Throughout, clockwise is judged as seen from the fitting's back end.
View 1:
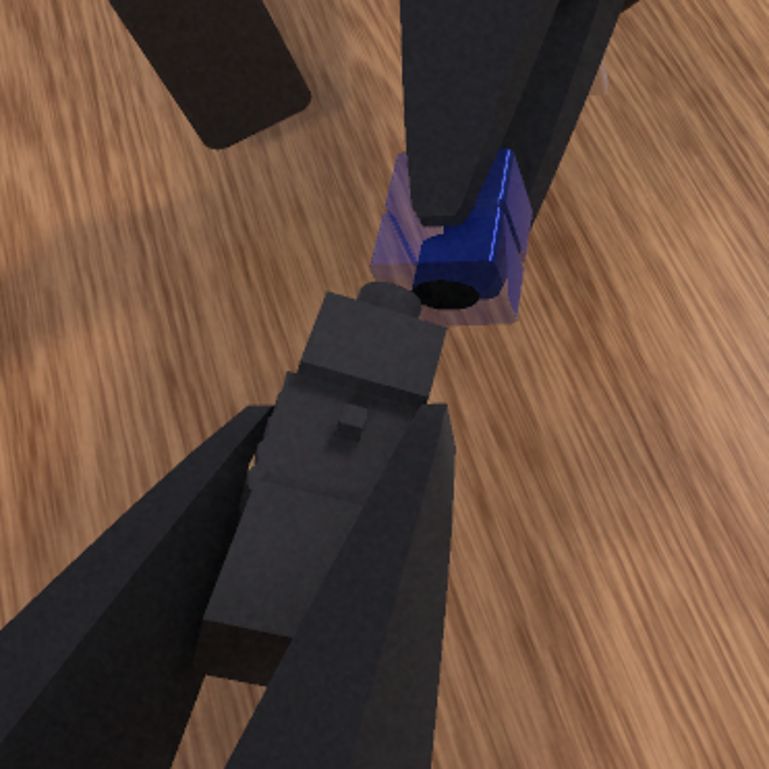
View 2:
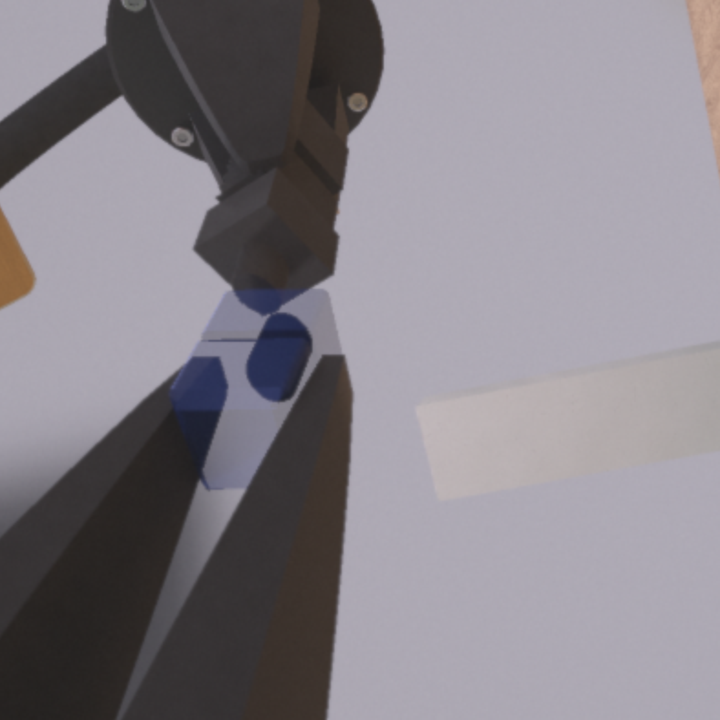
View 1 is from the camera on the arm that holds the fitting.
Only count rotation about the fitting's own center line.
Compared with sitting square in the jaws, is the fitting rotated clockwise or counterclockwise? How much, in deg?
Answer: Clockwise, 25°
